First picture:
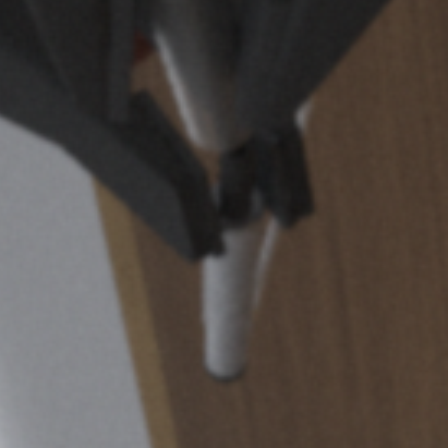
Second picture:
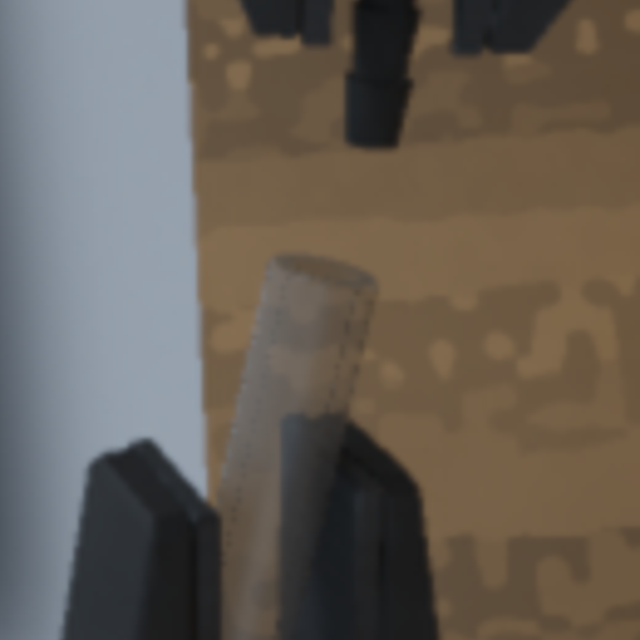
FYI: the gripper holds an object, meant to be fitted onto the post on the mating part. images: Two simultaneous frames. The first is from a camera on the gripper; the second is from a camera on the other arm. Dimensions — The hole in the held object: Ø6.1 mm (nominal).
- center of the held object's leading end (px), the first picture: [222, 120]
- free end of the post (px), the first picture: [238, 146]
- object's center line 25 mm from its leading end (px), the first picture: [194, 23]
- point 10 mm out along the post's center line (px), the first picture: [240, 115]
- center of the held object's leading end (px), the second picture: [324, 269]
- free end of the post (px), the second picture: [371, 143]
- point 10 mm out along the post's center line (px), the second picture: [357, 260]
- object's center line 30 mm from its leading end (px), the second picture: [251, 589]
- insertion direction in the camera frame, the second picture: [0.10, -0.90, -0.42]
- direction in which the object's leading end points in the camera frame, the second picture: [0.22, -0.91, -0.35]
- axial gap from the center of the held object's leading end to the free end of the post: 11.1 mm
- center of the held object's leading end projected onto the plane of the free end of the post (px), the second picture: [338, 140]
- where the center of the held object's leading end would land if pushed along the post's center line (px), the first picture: [221, 153]
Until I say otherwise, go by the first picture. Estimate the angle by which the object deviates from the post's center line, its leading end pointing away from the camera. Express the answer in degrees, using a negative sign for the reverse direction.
-1
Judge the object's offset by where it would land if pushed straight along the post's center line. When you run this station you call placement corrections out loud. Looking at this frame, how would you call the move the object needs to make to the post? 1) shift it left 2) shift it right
2
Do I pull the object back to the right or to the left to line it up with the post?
right
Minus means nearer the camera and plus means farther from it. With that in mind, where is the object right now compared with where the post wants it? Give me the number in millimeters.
-1.2 mm
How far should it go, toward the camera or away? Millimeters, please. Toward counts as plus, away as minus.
-1.2 mm
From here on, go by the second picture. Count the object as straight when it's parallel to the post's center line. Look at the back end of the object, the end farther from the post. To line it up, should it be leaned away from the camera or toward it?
Away
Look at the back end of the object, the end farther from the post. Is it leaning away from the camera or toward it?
Toward it
